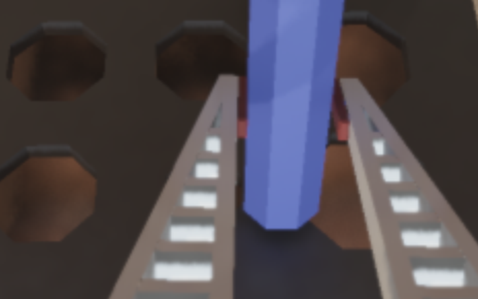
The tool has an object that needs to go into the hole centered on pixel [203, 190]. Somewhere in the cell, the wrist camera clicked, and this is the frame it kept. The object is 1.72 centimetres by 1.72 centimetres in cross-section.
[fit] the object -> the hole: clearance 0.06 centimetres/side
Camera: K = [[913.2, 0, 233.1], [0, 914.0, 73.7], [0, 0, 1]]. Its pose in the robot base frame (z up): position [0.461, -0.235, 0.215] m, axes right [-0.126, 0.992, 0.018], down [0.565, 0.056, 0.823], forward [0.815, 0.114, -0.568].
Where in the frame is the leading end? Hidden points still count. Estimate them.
(280, 198)
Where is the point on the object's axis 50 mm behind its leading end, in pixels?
(292, 45)
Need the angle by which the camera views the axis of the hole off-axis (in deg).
27 degrees
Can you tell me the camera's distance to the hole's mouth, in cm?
22.3 cm
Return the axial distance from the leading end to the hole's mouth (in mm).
3.1 mm
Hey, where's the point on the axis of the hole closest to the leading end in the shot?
(203, 184)
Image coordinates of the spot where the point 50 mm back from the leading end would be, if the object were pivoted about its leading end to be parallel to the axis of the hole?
(294, 80)
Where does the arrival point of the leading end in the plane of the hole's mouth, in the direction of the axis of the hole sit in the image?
(280, 204)
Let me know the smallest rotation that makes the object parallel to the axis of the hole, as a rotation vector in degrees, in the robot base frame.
[-1, 10, 0]
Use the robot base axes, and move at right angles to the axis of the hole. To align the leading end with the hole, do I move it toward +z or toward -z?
-z
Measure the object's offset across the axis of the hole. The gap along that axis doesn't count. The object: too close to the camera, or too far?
Too close
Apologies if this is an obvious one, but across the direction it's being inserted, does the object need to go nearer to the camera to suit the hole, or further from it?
further
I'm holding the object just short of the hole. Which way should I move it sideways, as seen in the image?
Left.
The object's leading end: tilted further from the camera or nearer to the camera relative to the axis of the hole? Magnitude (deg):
Nearer, 10 degrees
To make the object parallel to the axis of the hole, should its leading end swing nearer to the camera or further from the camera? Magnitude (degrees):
Further, 10 degrees
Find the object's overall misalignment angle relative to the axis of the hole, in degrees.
10 degrees
